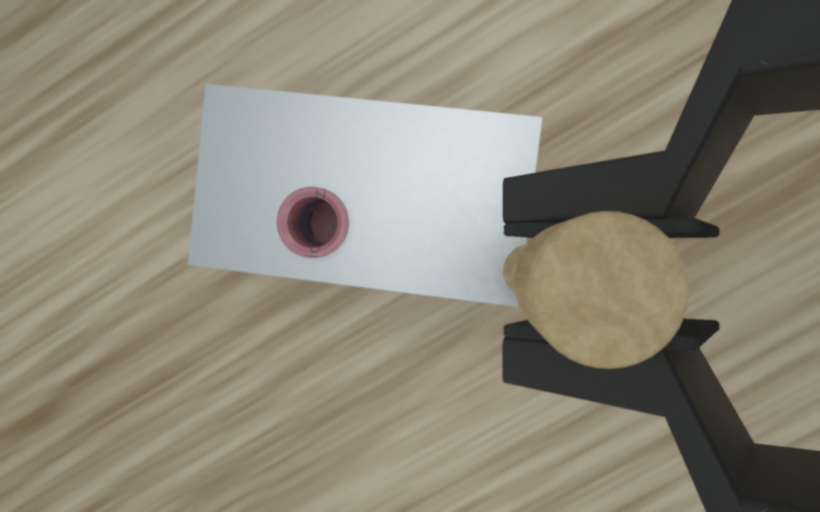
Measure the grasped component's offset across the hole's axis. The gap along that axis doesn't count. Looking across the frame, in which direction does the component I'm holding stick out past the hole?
To the right.
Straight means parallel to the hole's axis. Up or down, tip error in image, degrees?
Down 2°
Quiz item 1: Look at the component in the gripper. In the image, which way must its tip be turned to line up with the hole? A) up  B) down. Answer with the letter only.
A
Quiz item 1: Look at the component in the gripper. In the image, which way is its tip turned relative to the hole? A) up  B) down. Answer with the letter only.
B
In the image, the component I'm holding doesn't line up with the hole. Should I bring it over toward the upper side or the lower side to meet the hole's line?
upper
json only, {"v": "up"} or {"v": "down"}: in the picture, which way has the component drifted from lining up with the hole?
{"v": "down"}
